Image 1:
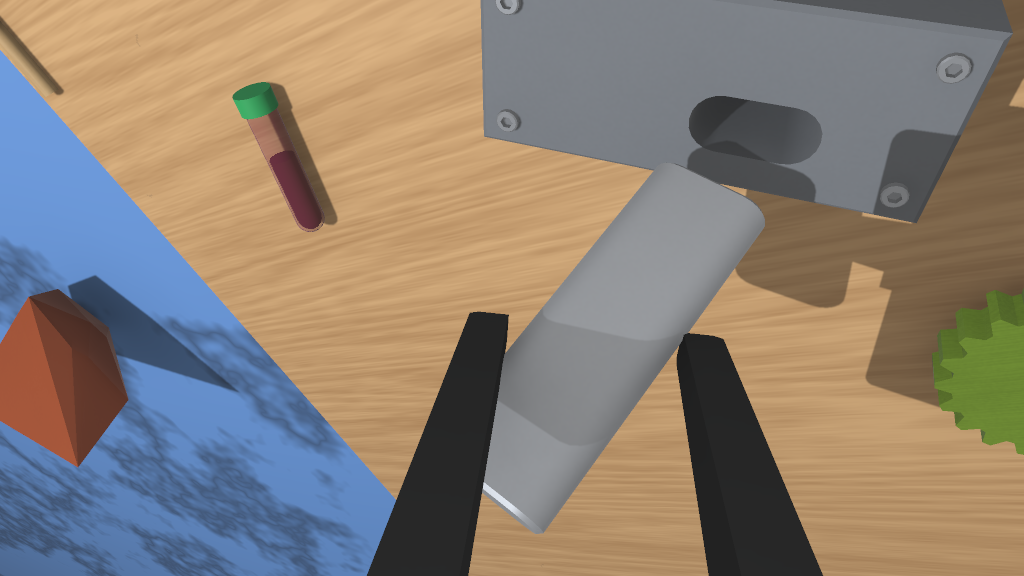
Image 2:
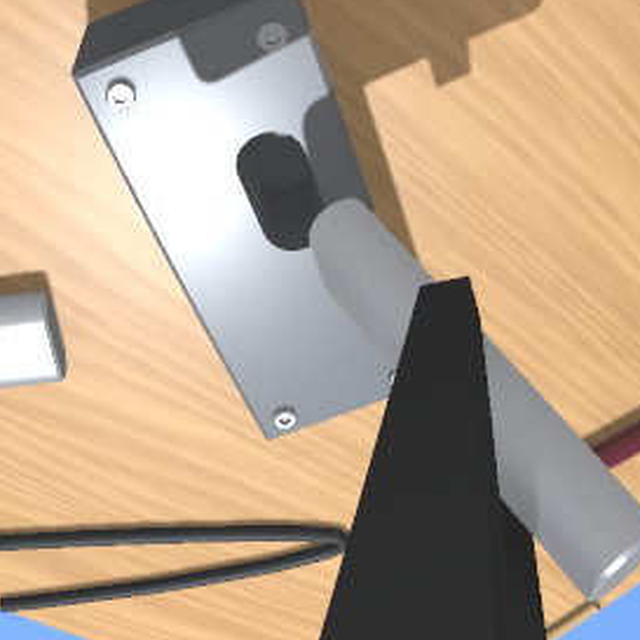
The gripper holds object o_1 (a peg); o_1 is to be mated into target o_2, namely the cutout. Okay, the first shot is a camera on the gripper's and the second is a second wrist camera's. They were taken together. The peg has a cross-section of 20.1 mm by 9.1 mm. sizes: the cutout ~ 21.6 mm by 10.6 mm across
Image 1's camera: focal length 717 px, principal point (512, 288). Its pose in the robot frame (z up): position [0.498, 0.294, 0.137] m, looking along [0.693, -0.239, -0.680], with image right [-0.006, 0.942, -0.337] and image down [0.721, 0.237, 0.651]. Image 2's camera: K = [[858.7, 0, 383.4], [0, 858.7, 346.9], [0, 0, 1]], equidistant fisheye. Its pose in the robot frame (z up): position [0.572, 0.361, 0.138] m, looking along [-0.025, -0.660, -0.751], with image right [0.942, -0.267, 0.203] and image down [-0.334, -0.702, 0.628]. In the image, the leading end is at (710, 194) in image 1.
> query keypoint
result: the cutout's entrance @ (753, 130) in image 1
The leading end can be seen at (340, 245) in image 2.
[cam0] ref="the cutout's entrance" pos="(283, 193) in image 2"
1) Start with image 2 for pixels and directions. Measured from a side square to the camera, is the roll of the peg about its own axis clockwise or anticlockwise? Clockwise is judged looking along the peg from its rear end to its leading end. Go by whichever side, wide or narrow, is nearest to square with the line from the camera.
clockwise
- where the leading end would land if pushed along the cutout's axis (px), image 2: (327, 202)
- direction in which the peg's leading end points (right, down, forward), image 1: [0.61, -0.73, 0.29]
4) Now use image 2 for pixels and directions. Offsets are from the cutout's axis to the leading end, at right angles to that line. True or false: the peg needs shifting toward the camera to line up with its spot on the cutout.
True
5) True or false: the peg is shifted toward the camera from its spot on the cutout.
False
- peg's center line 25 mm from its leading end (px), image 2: (448, 366)
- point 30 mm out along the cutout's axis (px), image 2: (310, 311)
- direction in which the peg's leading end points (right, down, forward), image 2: [-0.58, -0.68, 0.45]
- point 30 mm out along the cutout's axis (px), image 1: (730, 238)
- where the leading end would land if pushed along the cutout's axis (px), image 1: (721, 155)
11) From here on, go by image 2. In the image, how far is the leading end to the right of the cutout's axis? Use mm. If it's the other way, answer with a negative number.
+6.2
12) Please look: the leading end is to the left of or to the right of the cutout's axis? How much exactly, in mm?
6.2 mm right
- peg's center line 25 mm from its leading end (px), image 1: (623, 308)
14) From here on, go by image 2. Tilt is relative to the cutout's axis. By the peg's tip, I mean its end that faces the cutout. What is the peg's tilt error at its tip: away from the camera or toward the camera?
The tip is off by 18.7° toward the camera.
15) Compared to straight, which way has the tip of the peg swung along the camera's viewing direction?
Toward the camera
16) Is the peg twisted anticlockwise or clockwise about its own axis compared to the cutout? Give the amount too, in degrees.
0.3° clockwise
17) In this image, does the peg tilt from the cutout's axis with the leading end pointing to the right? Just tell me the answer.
no
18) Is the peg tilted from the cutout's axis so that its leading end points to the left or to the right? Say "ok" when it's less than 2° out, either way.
left
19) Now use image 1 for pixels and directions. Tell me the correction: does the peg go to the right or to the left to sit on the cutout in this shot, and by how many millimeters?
To the right, 4.3 millimeters
